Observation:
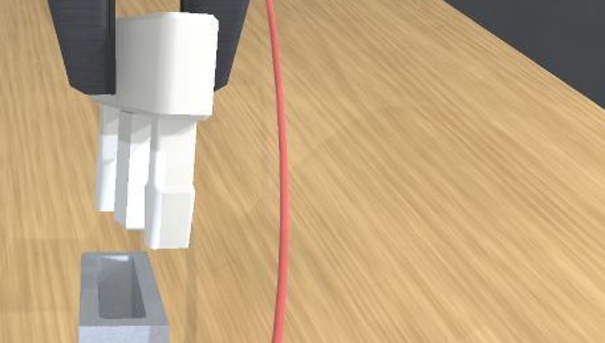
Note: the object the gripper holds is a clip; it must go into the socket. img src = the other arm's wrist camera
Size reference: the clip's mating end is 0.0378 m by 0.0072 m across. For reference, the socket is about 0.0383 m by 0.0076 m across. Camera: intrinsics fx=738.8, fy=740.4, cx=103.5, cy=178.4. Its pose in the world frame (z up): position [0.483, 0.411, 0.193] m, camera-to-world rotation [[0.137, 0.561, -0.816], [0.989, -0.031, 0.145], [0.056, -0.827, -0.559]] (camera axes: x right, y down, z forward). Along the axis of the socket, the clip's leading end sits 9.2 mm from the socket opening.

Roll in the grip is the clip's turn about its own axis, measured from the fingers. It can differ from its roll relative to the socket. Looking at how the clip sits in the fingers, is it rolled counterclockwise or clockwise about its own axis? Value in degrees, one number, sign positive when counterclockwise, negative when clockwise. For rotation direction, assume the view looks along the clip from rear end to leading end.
16
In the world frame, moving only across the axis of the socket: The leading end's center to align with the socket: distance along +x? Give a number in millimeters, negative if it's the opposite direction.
6
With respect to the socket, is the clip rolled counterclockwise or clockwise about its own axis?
Counterclockwise
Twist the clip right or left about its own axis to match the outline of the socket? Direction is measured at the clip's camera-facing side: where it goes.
Left
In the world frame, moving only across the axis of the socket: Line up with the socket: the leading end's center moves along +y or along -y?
-y
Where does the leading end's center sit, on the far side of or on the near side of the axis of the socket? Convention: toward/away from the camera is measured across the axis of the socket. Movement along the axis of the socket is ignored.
Far side
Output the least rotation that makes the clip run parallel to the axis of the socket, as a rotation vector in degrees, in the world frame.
[3, -1, 1]
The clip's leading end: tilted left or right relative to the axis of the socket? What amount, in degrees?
Left, 3°
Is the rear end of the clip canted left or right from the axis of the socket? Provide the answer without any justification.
Right
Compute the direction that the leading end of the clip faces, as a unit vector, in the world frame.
[0.42, -0.06, -0.91]
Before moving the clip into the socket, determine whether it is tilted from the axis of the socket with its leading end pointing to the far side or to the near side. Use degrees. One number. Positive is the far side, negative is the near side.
0
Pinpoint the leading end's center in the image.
[137, 225]
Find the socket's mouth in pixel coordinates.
[118, 282]
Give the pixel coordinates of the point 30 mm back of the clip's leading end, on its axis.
[146, 68]
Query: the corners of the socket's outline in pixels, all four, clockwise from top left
[96, 256], [132, 255], [147, 318], [99, 319]
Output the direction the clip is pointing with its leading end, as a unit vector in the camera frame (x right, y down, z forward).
[-0.05, 0.99, 0.16]
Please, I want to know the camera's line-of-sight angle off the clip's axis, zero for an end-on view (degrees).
77°
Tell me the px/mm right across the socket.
5.4
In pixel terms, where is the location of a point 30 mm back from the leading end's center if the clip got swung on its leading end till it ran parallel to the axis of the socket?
[137, 67]
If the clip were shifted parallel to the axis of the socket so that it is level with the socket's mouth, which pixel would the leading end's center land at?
[137, 271]
